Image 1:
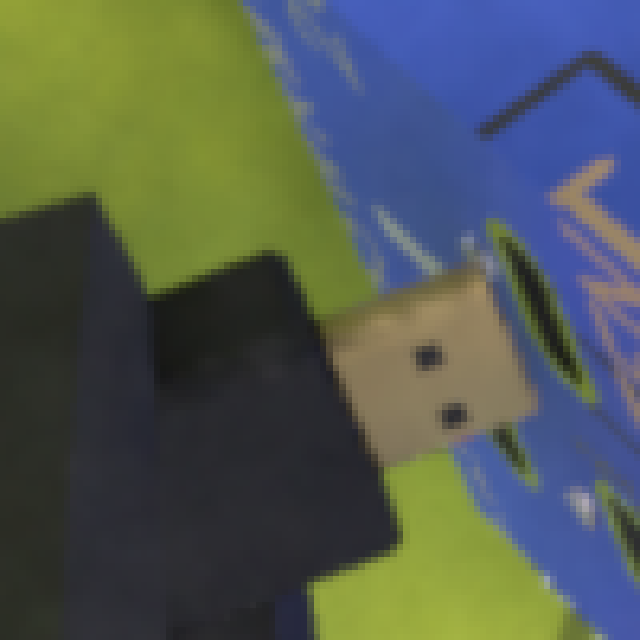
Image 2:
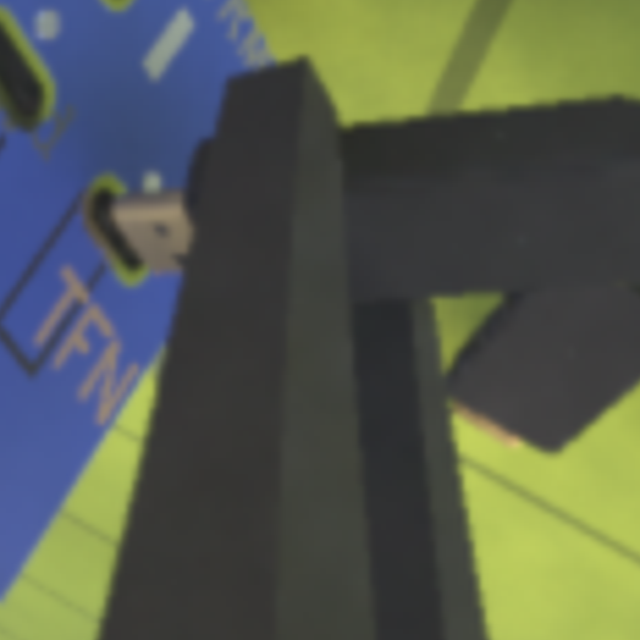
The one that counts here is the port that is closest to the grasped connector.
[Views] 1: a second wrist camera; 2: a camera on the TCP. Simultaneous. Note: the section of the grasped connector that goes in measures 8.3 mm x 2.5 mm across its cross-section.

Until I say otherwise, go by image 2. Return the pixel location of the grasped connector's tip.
x=134, y=234
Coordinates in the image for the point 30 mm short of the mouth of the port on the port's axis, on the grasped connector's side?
x=473, y=311
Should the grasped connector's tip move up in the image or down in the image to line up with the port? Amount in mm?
0.0 mm
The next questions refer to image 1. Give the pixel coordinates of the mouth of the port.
x=543, y=311
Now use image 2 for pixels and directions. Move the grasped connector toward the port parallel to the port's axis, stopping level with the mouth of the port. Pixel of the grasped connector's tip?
x=119, y=230
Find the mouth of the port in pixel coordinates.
x=119, y=230
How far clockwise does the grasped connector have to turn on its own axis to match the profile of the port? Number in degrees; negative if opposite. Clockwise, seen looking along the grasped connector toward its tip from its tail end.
2
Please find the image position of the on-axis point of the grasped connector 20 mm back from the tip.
x=393, y=212
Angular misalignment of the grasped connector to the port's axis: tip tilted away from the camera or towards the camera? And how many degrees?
11° towards
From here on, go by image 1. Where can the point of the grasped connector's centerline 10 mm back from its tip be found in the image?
x=275, y=425
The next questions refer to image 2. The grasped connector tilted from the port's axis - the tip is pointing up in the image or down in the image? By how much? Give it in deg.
16° down
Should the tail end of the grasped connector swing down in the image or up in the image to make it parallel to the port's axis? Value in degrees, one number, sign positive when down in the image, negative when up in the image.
16
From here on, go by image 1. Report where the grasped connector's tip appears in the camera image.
x=512, y=334
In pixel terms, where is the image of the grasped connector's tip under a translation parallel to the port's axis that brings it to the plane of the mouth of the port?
x=543, y=311
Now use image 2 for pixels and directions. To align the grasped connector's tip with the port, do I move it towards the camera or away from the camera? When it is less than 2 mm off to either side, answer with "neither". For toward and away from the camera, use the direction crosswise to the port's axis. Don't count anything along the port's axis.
neither
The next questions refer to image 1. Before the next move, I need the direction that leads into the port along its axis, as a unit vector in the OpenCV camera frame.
[0.81, -0.57, 0.12]
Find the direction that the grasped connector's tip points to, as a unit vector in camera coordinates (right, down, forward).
[0.92, -0.37, -0.11]
